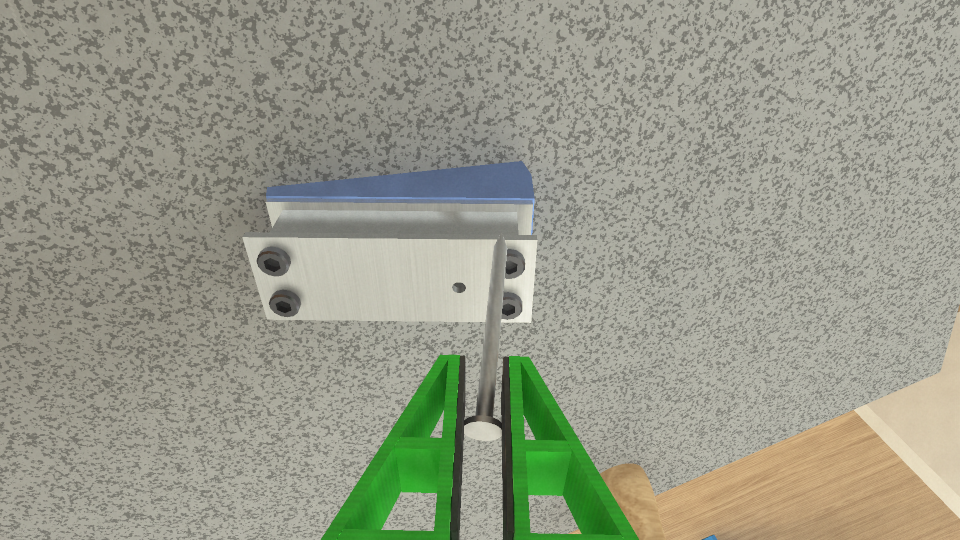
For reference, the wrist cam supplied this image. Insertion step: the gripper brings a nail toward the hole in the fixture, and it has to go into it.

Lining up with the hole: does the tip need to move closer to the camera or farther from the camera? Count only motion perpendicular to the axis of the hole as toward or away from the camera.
farther
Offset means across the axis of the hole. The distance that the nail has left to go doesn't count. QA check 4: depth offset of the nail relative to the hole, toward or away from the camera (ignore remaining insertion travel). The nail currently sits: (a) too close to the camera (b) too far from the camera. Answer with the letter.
a
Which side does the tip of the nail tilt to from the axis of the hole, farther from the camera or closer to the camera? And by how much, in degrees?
closer, 10 deg
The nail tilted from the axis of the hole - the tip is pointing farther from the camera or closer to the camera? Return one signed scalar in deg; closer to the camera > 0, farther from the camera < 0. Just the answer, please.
10
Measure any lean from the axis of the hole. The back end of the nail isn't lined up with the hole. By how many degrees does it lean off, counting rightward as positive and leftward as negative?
-4°
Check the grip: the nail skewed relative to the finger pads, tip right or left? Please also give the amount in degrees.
right, 4 deg
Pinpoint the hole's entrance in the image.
(459, 287)
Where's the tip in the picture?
(501, 234)
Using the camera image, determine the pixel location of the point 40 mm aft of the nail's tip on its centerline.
(484, 416)
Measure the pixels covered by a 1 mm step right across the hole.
4.6
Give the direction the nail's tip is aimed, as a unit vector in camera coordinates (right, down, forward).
[0.09, -0.72, 0.68]
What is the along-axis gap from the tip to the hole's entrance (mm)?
1.3 mm
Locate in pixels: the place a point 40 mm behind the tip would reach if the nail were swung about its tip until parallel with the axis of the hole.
(506, 388)
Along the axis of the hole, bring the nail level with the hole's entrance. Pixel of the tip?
(501, 230)
